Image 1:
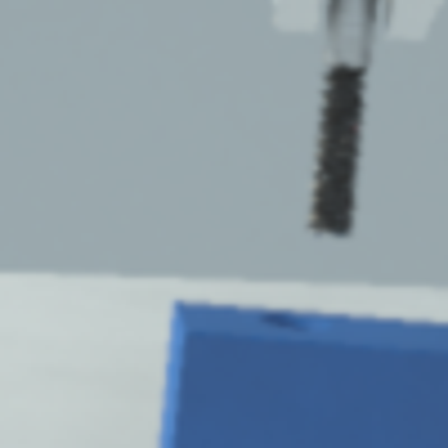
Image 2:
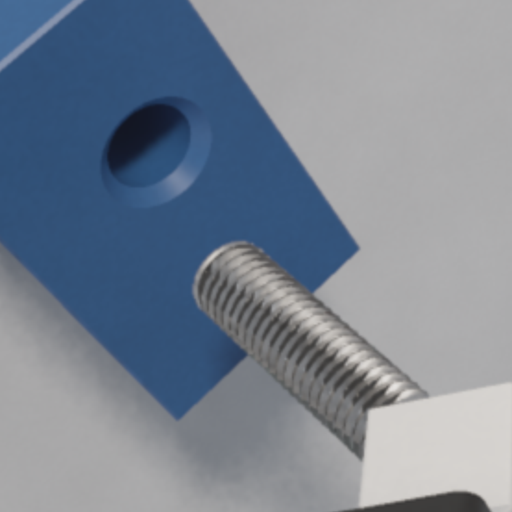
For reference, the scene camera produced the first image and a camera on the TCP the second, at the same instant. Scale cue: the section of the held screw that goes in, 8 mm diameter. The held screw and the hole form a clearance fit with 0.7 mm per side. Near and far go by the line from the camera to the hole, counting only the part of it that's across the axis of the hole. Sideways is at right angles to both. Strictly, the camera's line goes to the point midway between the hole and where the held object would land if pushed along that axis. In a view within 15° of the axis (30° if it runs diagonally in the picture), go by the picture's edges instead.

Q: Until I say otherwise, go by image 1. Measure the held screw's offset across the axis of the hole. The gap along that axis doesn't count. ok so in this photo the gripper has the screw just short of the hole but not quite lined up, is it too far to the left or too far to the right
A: too far to the right
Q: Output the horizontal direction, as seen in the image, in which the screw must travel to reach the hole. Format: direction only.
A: left
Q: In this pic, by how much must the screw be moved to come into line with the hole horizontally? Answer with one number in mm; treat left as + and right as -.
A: +3.9 mm
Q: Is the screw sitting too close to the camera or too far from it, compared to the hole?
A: Too close
